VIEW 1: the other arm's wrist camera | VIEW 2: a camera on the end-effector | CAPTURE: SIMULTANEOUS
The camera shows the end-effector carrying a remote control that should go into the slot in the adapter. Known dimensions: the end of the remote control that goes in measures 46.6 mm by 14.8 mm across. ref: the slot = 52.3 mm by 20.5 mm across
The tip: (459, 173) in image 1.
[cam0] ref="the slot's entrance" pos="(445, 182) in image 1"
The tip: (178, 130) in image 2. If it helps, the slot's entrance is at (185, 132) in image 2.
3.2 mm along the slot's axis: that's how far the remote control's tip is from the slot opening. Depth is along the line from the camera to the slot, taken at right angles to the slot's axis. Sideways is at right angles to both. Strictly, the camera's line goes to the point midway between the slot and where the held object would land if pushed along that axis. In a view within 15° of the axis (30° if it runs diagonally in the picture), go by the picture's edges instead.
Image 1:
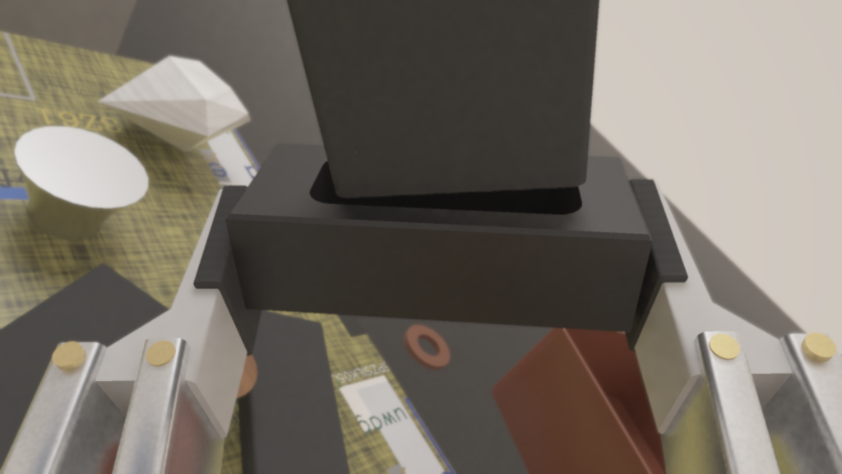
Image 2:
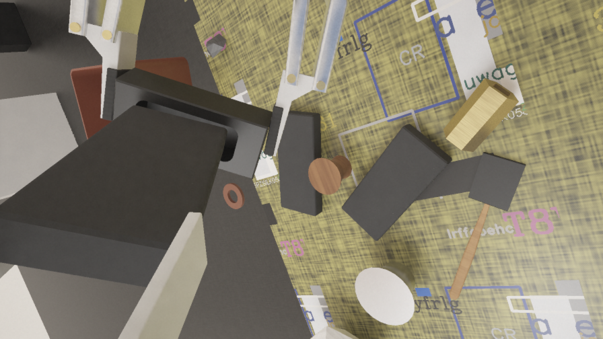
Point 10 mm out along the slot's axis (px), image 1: (446, 136)
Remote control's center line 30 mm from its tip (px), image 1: (445, 22)
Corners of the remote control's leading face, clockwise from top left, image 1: (352, 161), (572, 148), (580, 187), (342, 198)
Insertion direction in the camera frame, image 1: [0.00, 0.84, 0.55]
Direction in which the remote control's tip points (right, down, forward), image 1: [0.11, 0.75, 0.66]
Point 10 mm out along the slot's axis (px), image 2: (178, 140)
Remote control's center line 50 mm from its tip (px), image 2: (151, 169)
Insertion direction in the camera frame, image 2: [0.06, -0.49, 0.87]
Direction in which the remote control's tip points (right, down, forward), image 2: [-0.08, -0.39, 0.92]
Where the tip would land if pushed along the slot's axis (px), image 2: (180, 127)
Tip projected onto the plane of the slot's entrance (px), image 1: (458, 187)
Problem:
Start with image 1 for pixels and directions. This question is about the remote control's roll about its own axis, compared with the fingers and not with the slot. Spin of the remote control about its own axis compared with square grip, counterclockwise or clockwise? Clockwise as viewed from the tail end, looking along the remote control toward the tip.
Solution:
Clockwise
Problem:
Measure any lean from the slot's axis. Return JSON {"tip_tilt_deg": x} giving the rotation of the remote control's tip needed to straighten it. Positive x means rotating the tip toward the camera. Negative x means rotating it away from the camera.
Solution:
{"tip_tilt_deg": 8}
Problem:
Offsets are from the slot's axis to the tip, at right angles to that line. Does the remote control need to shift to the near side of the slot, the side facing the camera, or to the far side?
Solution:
far
